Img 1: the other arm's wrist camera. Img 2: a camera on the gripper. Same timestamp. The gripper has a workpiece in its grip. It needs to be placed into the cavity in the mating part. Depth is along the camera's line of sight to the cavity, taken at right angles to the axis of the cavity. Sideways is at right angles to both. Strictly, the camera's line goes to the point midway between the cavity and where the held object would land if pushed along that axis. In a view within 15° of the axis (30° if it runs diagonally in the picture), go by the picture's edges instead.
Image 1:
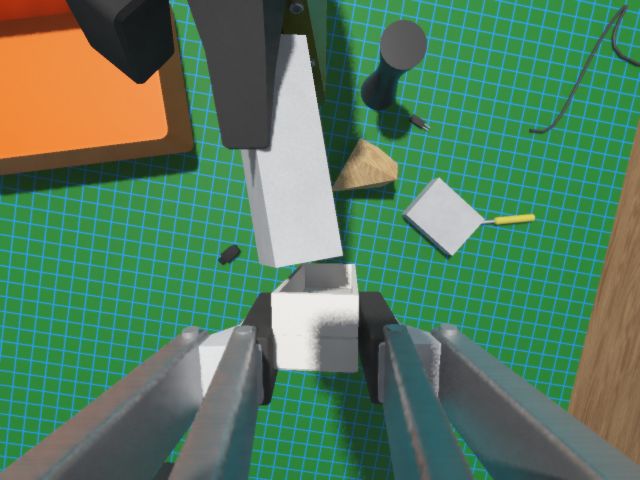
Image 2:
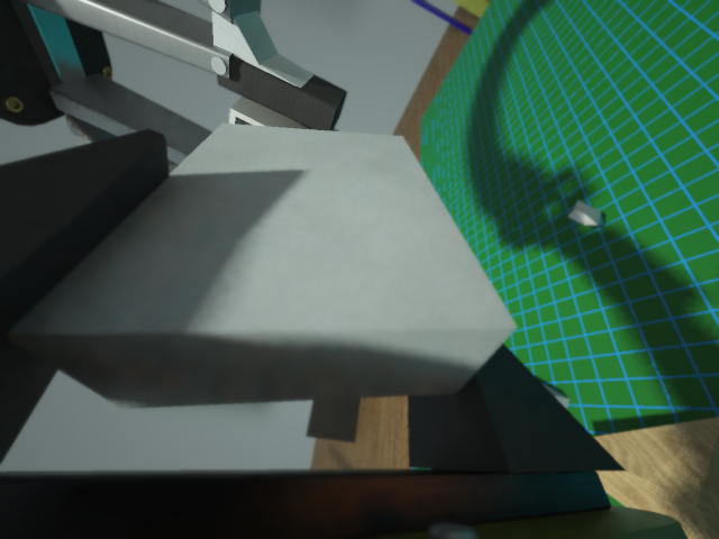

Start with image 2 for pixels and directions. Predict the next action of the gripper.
Swing the workpiece's rear end 5° left and 10° away from the camera, pivoting on its leading end. Twist it 22° clockwise, as seen from its rear end. Move the workpiece 1.1 mm left and 11.8 mm away from the camera. Then slide it straight in.
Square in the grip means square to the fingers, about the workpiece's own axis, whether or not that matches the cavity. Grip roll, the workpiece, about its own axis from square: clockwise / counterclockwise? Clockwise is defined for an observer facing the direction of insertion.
counterclockwise
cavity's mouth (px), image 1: [323, 275]
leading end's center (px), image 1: [293, 260]
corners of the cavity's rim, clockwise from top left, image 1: [304, 263], [351, 264], [352, 293], [278, 292]
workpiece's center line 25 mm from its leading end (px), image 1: [282, 198]
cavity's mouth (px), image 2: [307, 181]
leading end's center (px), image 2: [317, 164]
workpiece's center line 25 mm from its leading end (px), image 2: [313, 201]
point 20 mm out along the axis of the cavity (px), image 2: [296, 215]
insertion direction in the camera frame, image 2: [0.07, -0.78, 0.62]
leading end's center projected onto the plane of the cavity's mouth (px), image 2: [319, 156]
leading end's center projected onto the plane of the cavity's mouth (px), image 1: [293, 274]
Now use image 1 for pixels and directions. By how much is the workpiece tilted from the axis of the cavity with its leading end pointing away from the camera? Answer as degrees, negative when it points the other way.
-5
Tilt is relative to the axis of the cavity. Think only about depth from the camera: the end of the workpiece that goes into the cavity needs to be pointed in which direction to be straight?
Away from the camera
